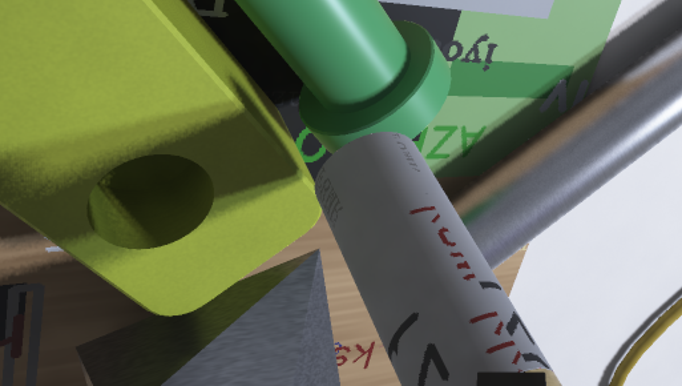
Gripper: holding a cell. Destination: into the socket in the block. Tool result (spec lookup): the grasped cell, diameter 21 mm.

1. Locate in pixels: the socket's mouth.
(153, 202)
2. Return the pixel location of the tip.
(367, 171)
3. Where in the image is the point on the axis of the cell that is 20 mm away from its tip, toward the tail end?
(408, 250)
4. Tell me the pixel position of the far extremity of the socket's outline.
(173, 242)
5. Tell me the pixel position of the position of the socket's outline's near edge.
(130, 160)
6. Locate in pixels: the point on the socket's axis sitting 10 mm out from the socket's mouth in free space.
(160, 236)
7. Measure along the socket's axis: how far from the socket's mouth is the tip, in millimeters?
15 mm
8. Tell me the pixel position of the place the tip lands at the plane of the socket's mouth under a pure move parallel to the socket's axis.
(342, 130)
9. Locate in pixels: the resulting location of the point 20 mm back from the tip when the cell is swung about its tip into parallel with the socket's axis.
(406, 237)
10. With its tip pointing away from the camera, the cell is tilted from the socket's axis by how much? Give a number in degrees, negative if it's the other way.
-10.1
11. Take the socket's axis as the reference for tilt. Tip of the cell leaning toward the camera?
Yes
